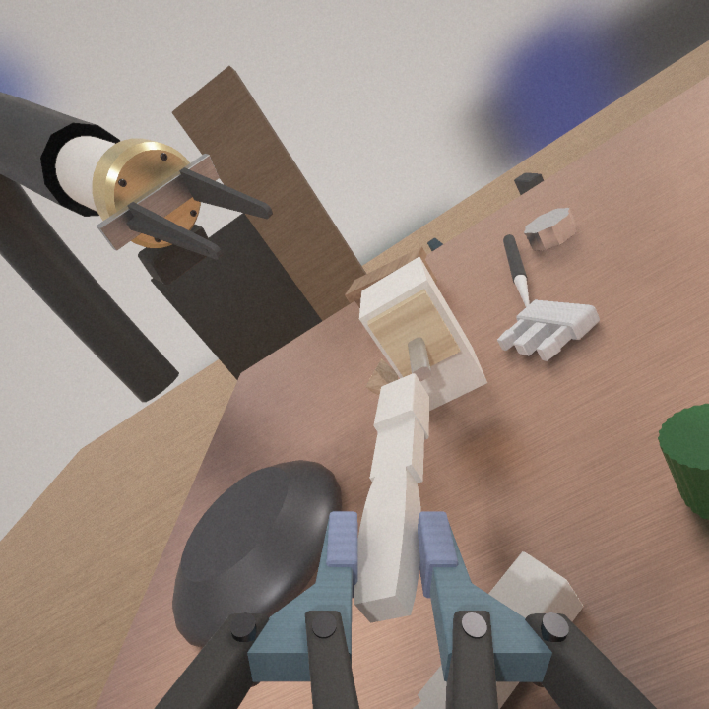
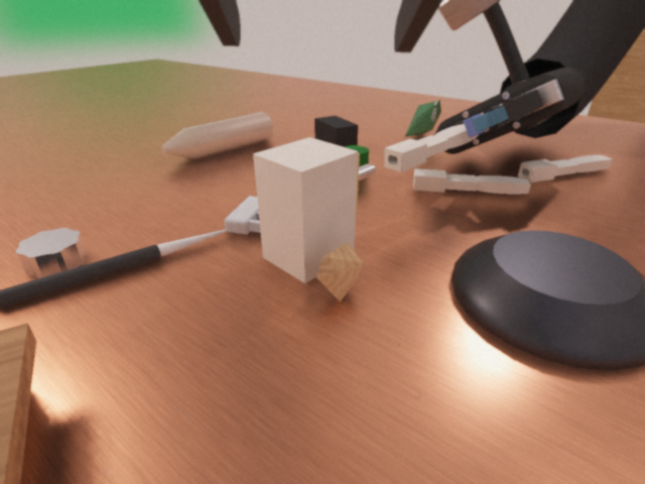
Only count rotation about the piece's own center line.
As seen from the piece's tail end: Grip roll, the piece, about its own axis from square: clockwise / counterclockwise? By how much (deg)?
31° counterclockwise
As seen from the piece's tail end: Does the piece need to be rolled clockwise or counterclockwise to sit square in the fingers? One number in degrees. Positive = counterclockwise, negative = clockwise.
-31
